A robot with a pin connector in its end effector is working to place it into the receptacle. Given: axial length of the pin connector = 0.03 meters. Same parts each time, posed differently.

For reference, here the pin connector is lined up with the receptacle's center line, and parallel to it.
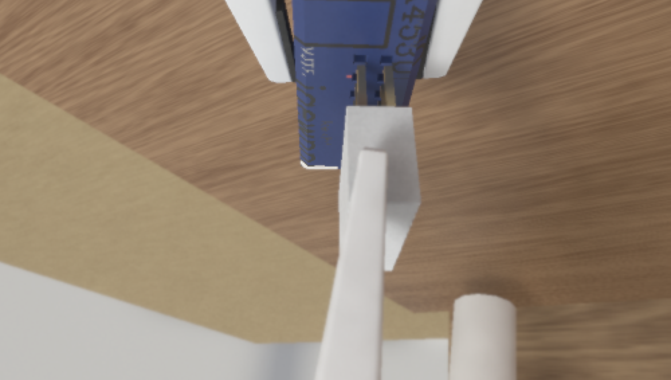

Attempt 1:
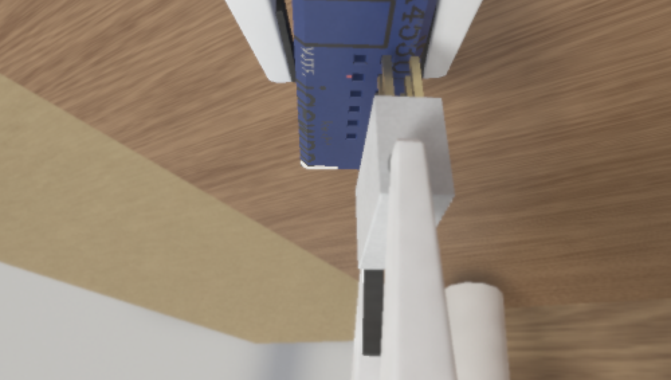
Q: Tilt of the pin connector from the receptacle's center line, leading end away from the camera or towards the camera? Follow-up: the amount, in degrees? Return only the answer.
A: away, 1°
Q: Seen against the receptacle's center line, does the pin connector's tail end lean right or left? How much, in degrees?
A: 0°
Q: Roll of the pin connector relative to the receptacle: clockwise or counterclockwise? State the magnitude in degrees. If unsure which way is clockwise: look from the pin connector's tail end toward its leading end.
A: clockwise, 1°
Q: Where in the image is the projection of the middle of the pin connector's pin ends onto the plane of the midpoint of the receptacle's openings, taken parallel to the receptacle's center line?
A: [388, 92]
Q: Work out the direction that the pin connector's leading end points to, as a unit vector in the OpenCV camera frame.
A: [-0.02, -0.88, 0.47]

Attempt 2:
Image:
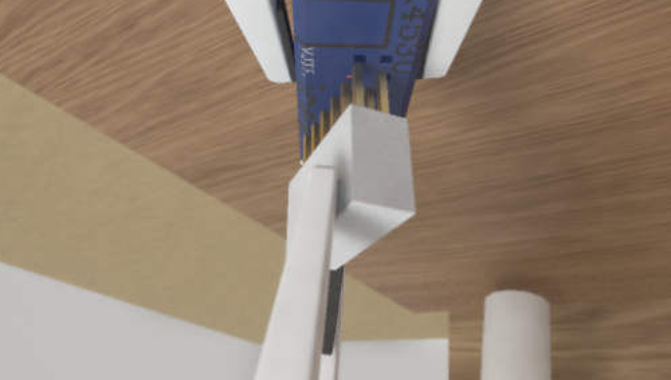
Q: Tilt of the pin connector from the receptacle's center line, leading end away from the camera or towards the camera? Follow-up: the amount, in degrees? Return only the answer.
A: towards, 1°
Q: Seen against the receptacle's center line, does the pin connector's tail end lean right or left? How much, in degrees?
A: 0°
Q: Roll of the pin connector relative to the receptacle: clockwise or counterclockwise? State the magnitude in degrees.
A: clockwise, 22°
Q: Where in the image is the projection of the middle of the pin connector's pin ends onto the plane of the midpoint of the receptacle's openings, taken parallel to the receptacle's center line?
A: [340, 101]
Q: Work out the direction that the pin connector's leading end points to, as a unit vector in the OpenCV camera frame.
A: [-0.02, -0.90, 0.44]

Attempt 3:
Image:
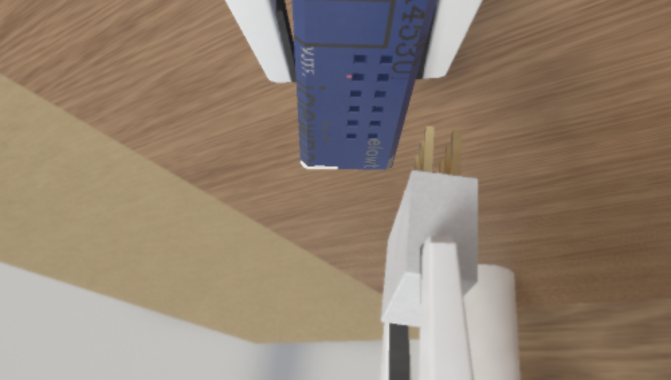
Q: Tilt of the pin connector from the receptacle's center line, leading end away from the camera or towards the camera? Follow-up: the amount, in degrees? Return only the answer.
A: away, 1°
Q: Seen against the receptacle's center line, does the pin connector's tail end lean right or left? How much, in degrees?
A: left, 8°
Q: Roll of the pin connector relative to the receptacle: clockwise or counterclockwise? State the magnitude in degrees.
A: 0°
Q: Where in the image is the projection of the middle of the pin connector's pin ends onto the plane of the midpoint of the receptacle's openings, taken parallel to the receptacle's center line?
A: [423, 116]
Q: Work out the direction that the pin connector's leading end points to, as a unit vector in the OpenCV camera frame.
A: [0.12, -0.88, 0.46]

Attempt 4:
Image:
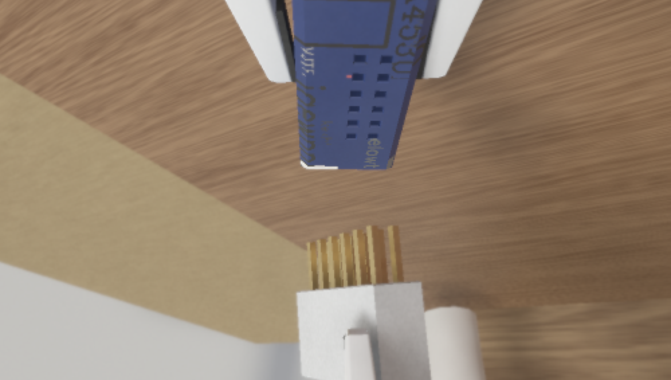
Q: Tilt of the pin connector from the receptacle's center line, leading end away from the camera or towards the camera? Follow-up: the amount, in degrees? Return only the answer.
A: towards, 17°
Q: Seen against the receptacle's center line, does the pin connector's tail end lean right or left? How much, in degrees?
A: right, 3°
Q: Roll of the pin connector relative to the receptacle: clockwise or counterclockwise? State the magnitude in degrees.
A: clockwise, 28°
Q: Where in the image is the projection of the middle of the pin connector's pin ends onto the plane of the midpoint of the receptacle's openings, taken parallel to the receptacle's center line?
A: [346, 142]
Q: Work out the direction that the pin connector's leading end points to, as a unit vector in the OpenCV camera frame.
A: [-0.08, -0.98, 0.19]
